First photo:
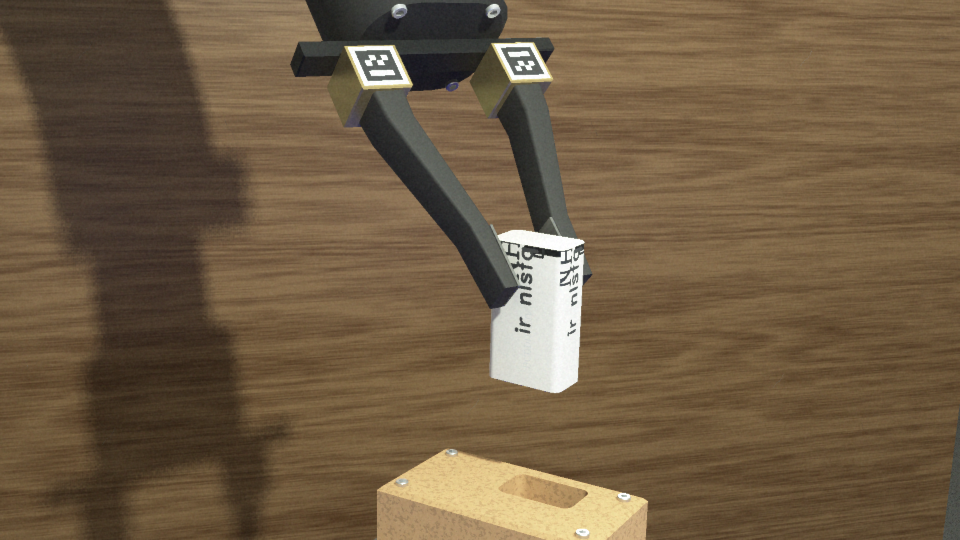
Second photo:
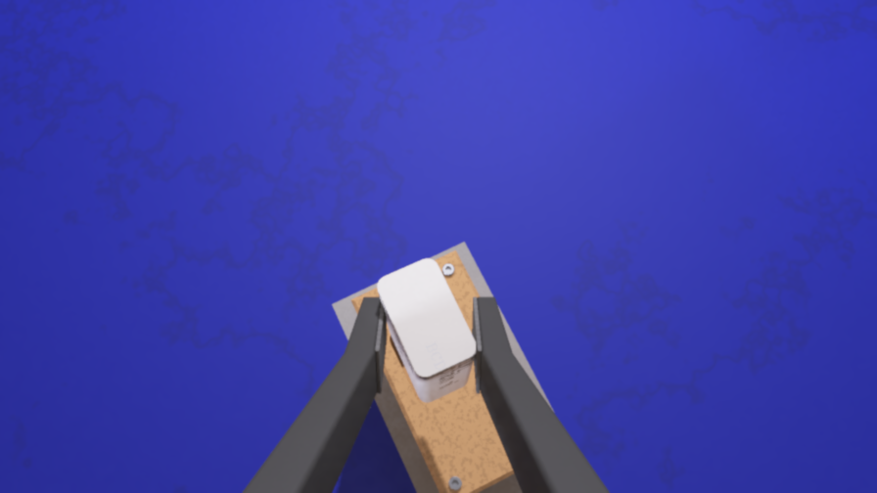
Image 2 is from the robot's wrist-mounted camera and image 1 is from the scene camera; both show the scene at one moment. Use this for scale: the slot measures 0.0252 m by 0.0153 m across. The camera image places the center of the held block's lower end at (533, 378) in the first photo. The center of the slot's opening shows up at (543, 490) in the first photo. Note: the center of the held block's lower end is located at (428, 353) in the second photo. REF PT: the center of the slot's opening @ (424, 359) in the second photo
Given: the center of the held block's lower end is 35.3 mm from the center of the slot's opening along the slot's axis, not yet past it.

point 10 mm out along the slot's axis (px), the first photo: (544, 460)
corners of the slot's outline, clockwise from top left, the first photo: (494, 489), (519, 472), (591, 491), (568, 510)
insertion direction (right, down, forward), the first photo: [-0.02, 0.97, 0.23]
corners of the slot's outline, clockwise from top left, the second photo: (386, 334), (428, 314), (463, 383), (419, 405)
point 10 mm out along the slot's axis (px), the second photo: (423, 354)
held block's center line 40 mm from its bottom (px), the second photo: (426, 319)
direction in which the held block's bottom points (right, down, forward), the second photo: [0.00, 0.33, 0.94]
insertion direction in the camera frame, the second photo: [0.02, 0.30, 0.95]
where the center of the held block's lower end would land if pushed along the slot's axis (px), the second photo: (431, 370)
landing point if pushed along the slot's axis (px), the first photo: (529, 488)

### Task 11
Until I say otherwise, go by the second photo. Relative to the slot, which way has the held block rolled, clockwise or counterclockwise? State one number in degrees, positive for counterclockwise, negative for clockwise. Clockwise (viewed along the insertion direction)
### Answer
-1

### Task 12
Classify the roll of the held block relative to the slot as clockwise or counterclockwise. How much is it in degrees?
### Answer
clockwise, 1°

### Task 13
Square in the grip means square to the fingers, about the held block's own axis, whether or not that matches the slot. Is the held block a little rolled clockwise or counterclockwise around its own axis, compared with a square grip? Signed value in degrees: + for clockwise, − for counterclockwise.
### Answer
-25

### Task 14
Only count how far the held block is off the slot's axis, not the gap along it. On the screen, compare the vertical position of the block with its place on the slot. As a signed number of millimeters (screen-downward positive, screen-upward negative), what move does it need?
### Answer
-3.7 mm

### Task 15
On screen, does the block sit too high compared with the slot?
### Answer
No

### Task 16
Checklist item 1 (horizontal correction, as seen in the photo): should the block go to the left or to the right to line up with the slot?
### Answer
Left

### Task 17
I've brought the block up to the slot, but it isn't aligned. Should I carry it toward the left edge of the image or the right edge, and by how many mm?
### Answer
The left edge, 2.4 mm

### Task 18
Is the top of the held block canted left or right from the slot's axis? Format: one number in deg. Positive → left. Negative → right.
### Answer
-1

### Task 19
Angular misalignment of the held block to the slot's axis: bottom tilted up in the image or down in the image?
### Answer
down

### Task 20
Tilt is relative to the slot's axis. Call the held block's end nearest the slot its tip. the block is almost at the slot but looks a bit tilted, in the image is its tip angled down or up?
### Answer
its tip is angled down.

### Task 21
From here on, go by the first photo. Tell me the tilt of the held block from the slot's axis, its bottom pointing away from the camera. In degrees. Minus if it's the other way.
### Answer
+2

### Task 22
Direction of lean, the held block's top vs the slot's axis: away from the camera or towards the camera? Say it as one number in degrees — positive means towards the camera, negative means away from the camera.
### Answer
+2
